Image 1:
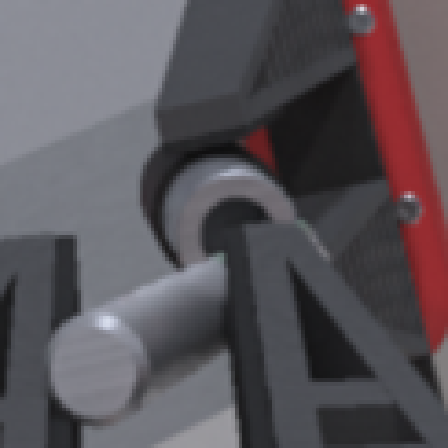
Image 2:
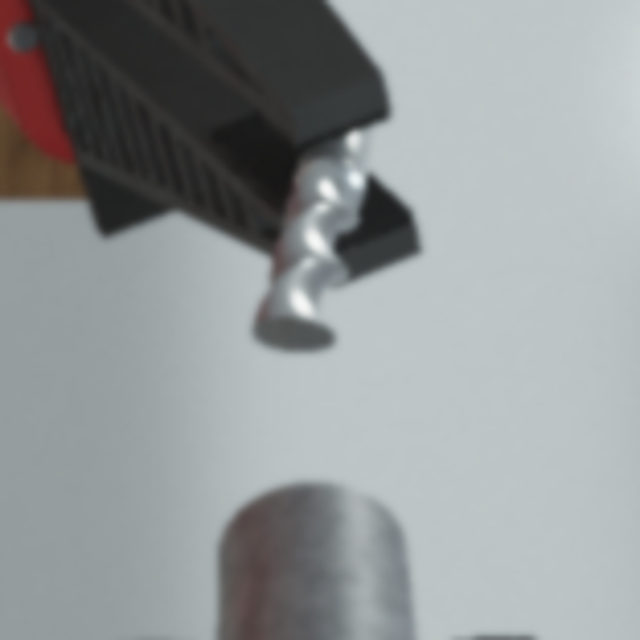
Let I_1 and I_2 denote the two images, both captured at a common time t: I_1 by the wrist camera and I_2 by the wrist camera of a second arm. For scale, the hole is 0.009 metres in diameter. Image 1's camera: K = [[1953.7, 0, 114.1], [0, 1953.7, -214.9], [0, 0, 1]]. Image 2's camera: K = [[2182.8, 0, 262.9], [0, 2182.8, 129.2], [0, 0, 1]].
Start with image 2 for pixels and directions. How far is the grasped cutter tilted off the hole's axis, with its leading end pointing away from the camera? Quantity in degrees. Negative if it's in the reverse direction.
-17
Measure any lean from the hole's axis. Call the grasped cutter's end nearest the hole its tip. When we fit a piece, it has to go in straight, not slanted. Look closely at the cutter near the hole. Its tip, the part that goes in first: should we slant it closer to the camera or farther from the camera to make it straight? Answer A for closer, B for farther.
B
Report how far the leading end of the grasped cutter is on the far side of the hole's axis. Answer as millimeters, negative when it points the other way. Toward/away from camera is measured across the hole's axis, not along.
-5
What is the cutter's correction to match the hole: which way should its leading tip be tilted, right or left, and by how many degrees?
Right, 5 degrees
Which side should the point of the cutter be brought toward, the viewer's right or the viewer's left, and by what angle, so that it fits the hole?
The viewer's right, 5°
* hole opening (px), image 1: (237, 235)
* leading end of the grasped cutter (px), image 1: (307, 253)
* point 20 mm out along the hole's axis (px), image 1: (256, 257)
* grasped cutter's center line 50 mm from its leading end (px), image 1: (201, 312)
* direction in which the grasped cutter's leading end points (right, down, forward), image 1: [0.27, 0.13, 0.95]
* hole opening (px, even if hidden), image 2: (312, 552)
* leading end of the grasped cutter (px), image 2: (294, 335)
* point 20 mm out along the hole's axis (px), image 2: (304, 394)
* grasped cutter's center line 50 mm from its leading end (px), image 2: (330, 181)
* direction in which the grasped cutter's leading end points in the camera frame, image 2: [-0.09, 0.24, -0.97]
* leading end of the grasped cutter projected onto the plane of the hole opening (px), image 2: (301, 500)
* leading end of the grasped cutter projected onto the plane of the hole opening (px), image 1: (282, 230)
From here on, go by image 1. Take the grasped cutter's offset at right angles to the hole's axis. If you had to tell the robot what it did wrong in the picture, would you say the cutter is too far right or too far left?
I'd say it's too far right.
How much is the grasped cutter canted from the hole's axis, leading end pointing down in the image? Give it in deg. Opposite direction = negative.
2
